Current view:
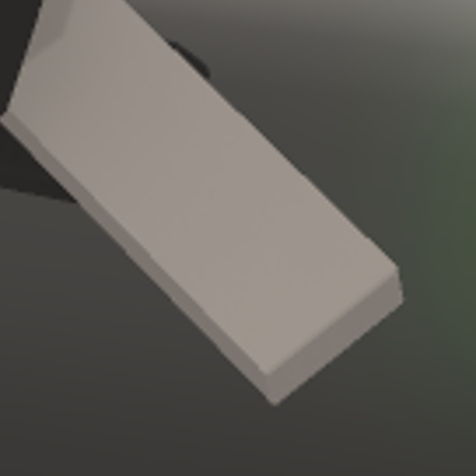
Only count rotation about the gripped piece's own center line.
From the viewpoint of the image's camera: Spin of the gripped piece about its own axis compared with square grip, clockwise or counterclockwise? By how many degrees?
20.4° clockwise
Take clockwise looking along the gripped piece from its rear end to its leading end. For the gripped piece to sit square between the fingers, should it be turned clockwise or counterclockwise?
clockwise
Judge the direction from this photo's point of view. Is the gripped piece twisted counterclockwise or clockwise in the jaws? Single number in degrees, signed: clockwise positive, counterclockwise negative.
20.4
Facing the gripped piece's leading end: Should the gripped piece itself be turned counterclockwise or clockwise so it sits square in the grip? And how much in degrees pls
20.4° counterclockwise
